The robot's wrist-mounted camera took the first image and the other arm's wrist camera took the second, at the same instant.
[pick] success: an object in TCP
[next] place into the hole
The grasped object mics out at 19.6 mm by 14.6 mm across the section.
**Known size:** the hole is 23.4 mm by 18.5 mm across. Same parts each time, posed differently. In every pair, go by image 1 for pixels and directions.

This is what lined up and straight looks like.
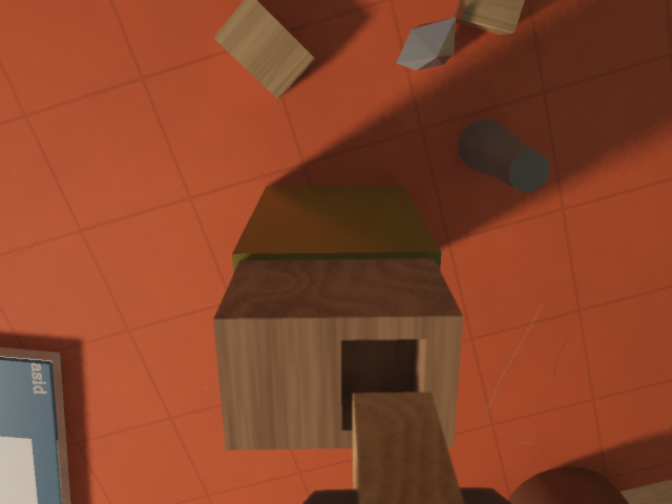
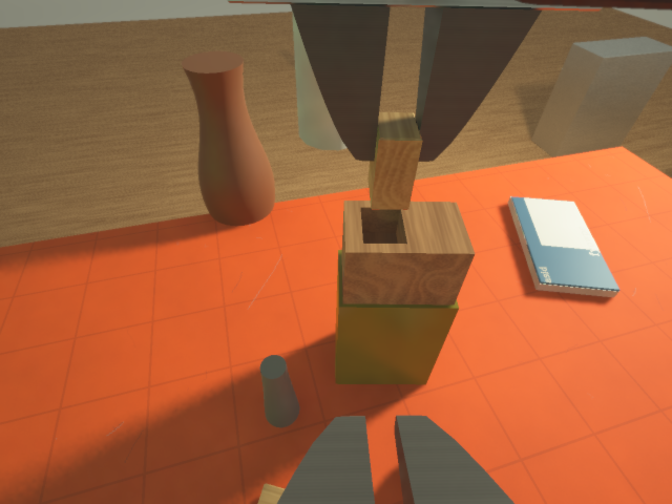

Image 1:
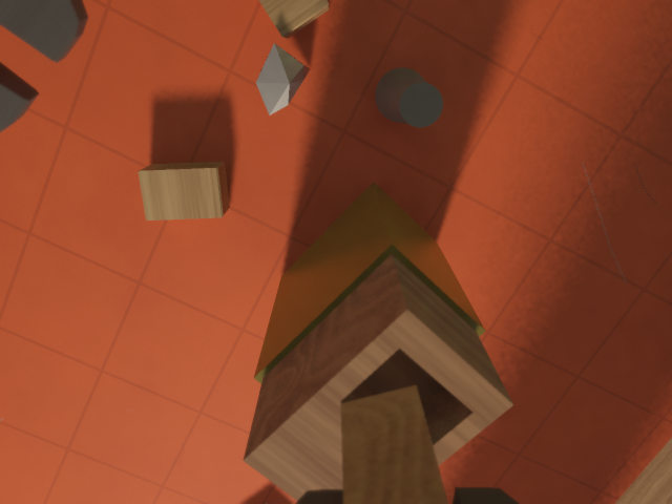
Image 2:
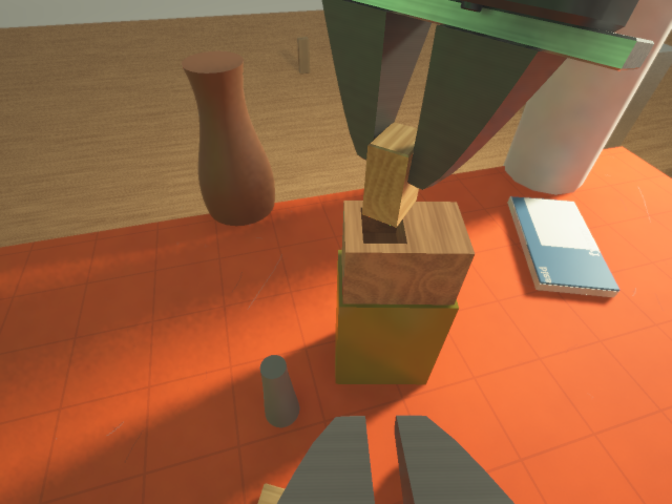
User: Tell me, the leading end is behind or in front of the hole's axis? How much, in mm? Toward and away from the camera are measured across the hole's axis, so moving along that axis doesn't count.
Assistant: 5.0 mm in front

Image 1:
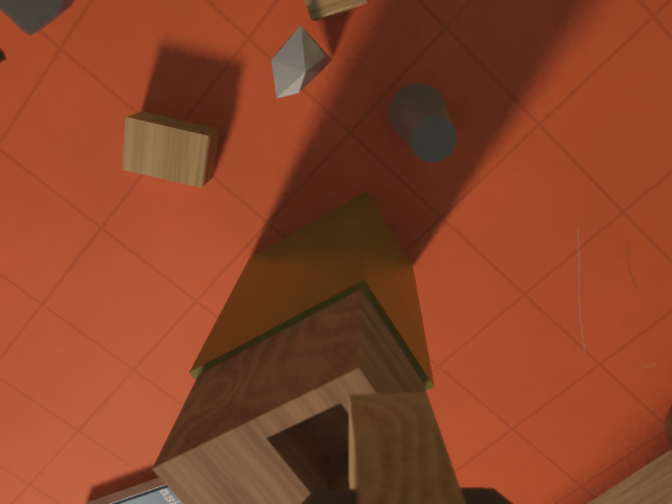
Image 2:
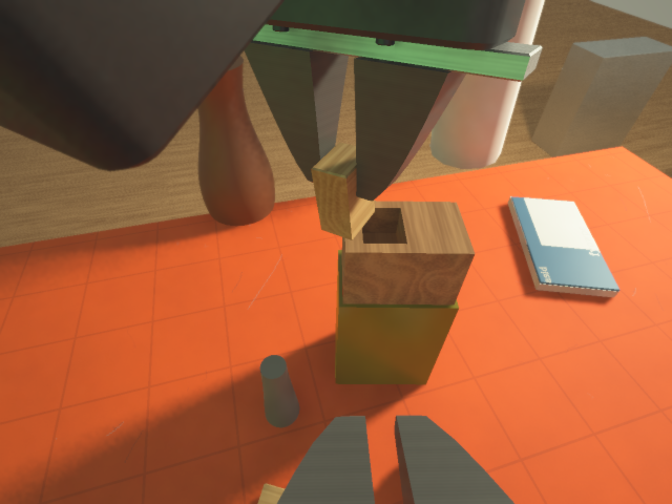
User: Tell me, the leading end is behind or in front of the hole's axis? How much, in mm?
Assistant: 11.8 mm in front

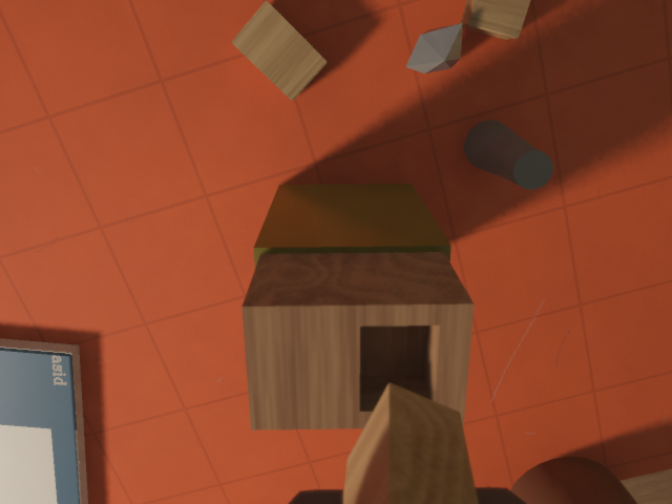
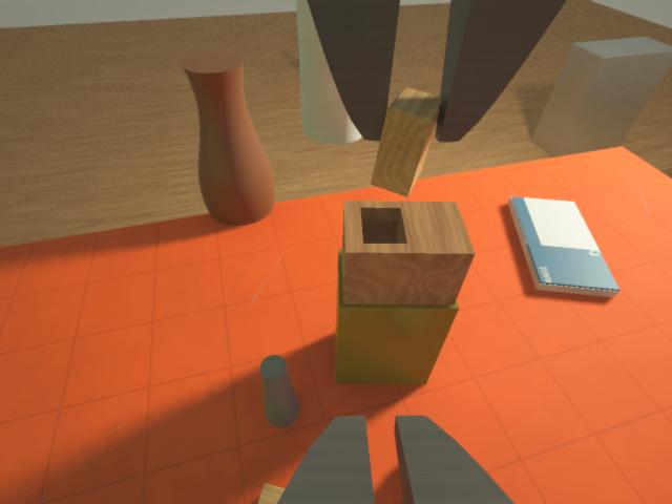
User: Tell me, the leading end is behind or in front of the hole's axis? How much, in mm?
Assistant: 1.8 mm in front
